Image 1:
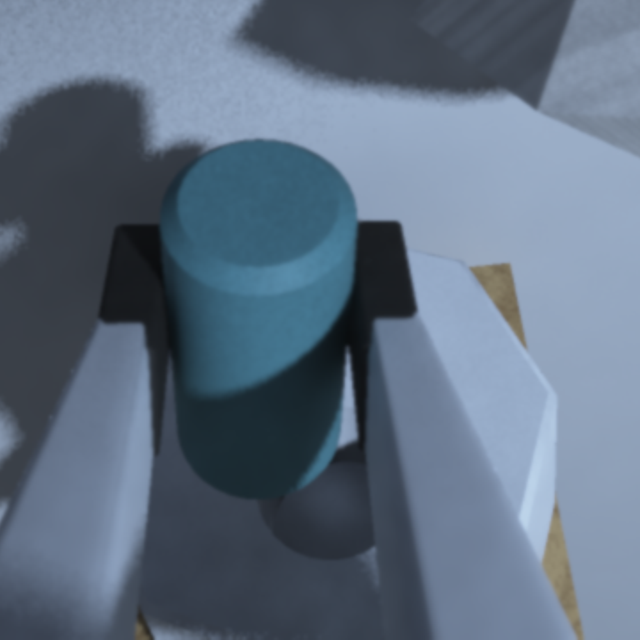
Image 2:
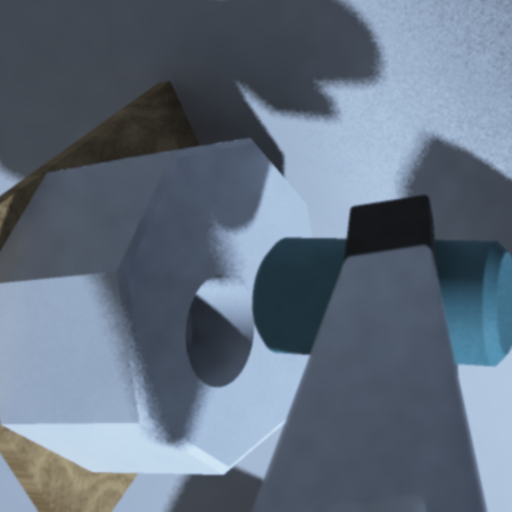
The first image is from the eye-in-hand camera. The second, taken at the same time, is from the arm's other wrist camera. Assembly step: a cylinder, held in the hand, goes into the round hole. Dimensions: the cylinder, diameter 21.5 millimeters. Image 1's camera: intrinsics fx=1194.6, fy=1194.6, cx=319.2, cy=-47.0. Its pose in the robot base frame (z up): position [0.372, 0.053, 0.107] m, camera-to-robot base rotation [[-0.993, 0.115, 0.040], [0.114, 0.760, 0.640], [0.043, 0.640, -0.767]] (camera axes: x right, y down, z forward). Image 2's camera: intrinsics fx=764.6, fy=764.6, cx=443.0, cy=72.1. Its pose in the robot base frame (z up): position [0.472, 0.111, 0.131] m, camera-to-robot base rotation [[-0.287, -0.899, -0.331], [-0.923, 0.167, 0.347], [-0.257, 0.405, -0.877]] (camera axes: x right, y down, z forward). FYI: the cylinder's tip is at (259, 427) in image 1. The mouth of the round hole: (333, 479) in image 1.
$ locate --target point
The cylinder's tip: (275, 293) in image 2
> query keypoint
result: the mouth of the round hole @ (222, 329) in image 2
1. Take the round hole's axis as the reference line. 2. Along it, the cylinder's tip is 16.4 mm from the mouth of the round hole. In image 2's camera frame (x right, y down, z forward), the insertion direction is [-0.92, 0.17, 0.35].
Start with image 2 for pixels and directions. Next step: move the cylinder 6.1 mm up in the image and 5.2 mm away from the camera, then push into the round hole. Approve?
No. That move goes the wrong way. Tilt the cylinder's back end 6 degrees up in the image and 6 degrees towards the camera, pivoting on its tip. Move the cylinder 6.1 mm down in the image and 5.2 mm away from the camera. Then slide it straight in.
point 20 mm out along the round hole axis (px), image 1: (316, 405)
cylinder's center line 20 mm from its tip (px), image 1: (259, 339)
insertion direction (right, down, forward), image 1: [0.11, 0.76, 0.64]
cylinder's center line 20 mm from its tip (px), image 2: (371, 297)
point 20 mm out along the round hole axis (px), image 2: (306, 324)
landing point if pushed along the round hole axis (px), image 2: (206, 299)
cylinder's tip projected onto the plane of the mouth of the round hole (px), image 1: (276, 486)
